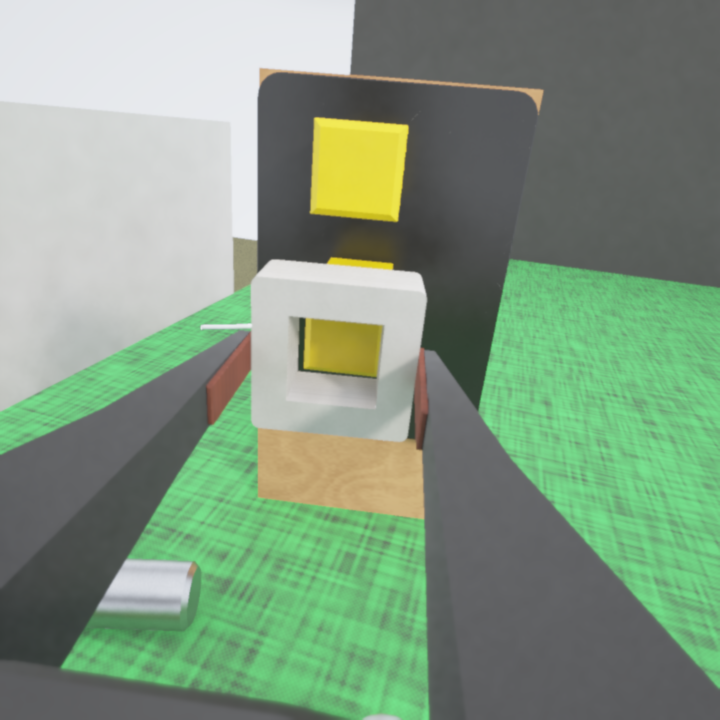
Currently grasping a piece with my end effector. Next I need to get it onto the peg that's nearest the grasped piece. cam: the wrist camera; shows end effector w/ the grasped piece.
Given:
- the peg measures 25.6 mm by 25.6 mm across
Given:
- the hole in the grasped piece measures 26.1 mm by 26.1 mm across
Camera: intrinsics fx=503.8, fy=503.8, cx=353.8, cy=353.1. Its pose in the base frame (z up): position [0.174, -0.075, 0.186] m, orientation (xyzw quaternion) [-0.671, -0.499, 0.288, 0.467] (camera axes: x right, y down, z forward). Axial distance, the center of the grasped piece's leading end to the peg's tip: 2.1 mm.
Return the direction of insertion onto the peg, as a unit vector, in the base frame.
[-0.90, 0.43, 0.00]

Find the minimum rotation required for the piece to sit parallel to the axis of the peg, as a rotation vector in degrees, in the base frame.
[0, 0, -2]

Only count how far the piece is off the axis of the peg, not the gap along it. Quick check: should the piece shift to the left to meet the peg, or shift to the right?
It should shift to the right.

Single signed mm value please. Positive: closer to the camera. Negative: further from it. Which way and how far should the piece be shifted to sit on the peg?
-0.9

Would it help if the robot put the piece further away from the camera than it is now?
Yes

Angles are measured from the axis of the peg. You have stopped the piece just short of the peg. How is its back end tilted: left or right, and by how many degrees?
Right, 2°

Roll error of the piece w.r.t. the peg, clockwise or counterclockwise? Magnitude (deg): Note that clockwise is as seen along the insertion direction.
0°
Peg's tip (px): [343, 339]
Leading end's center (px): [339, 338]
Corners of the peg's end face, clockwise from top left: [311, 303], [380, 311], [374, 373], [309, 366]
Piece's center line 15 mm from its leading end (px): [335, 357]
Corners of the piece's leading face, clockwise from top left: [267, 258], [422, 273], [404, 409], [266, 395]
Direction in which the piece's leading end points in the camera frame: [0.06, -0.39, 0.92]
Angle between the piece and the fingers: 2°
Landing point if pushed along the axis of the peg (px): [340, 335]
